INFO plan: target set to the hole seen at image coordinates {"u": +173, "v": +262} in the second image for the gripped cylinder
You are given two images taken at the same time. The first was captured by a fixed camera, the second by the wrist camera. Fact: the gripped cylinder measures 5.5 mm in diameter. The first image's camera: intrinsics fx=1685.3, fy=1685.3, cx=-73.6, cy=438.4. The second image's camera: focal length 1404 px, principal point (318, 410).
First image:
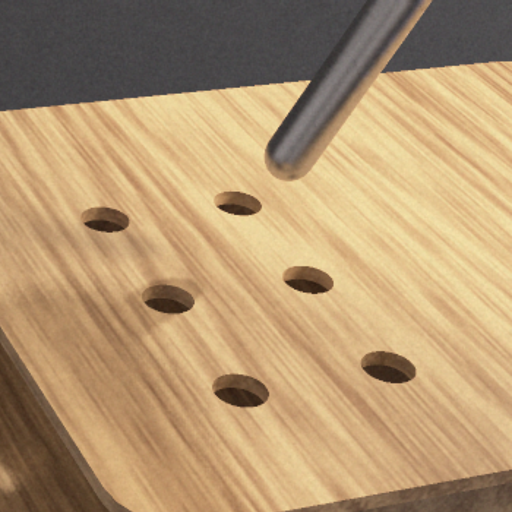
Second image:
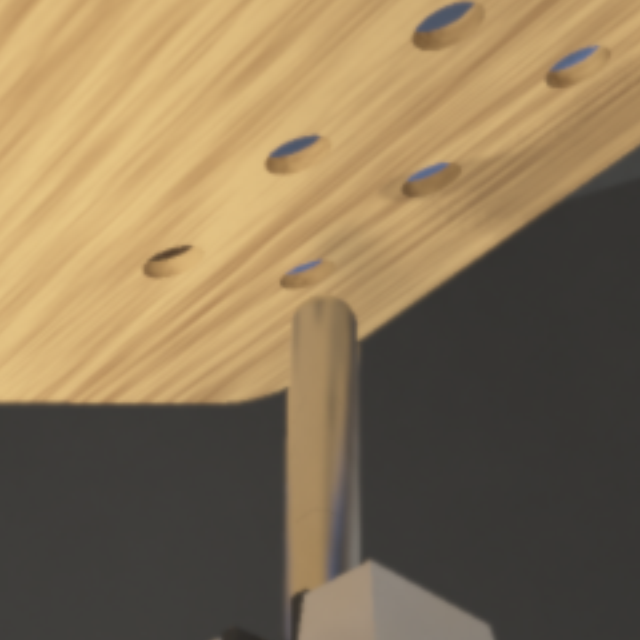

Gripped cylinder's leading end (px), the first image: (275, 176)
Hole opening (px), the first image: (237, 203)
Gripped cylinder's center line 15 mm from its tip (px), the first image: (358, 58)
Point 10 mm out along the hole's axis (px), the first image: (252, 126)
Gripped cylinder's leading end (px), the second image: (324, 303)
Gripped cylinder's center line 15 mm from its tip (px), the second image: (323, 450)
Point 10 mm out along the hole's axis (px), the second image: (206, 362)
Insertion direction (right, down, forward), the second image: [-0.32, -0.90, 0.30]
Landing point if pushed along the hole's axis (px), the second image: (284, 195)
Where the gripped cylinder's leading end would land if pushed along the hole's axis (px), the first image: (257, 257)
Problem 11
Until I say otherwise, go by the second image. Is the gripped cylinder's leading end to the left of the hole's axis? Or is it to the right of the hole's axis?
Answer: Right
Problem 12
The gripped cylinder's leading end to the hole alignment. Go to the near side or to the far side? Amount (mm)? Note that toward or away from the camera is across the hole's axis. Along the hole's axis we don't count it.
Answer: 5.2 mm to the far side
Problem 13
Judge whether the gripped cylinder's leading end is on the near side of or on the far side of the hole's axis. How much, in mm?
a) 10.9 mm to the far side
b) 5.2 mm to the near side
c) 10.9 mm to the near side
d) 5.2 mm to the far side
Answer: b
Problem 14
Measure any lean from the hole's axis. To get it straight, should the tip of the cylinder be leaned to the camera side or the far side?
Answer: Lean it 22° to the camera side.
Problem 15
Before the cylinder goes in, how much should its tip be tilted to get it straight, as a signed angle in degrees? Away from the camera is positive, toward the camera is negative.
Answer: -22°
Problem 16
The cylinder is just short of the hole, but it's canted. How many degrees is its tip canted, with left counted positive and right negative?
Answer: -16°
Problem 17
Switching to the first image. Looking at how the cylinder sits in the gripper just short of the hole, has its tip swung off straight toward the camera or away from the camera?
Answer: Its tip has swung 14° toward the camera.
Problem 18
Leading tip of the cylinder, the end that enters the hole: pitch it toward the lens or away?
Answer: Away
